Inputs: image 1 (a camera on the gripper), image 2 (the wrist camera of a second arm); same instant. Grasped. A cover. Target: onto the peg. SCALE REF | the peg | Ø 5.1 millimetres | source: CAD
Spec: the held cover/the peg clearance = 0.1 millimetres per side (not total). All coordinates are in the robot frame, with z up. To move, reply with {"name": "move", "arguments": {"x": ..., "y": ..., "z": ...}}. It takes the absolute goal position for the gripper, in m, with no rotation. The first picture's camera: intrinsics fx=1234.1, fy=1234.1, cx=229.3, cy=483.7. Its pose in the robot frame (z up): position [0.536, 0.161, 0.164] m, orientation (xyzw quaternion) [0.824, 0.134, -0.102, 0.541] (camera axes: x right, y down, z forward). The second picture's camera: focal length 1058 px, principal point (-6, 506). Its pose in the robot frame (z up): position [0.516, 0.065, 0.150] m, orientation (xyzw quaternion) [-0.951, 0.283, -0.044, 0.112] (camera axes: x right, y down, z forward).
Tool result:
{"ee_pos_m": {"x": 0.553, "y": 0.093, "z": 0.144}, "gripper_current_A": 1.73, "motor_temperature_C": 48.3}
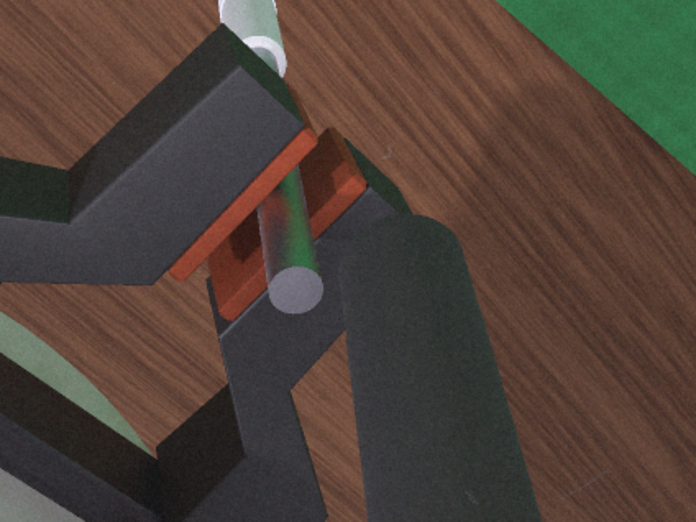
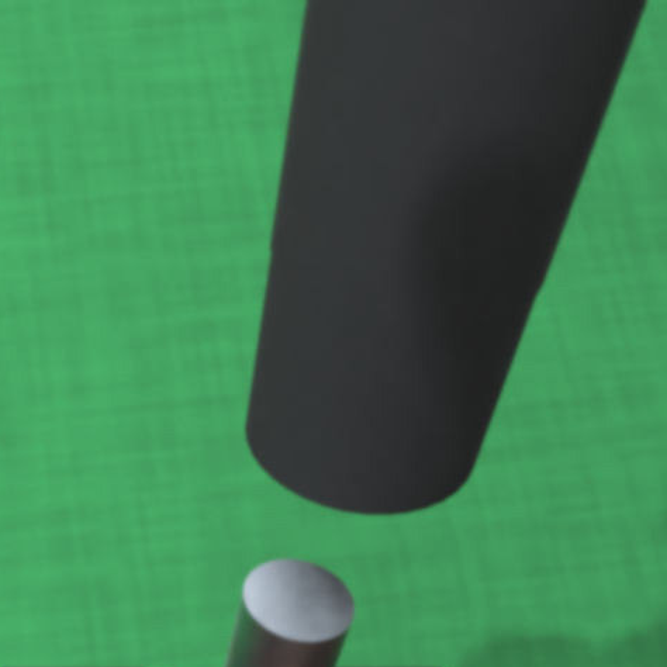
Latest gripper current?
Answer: 1.73 A
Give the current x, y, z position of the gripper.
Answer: {"x": 0.553, "y": 0.093, "z": 0.144}
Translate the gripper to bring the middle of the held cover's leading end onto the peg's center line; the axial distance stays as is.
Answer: {"name": "move", "arguments": {"x": 0.545, "y": 0.089, "z": 0.149}}
